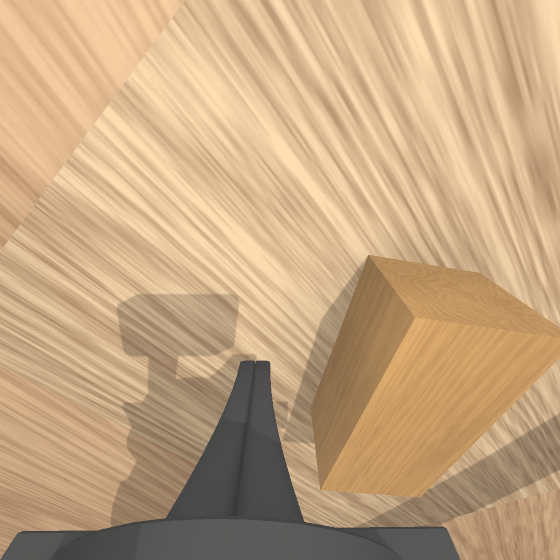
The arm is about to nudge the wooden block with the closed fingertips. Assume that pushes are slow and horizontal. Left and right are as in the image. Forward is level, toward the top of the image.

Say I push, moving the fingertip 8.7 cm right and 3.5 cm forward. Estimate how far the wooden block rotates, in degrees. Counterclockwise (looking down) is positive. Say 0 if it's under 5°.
-37

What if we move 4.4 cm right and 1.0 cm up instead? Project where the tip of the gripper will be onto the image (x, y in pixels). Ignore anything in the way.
(361, 381)
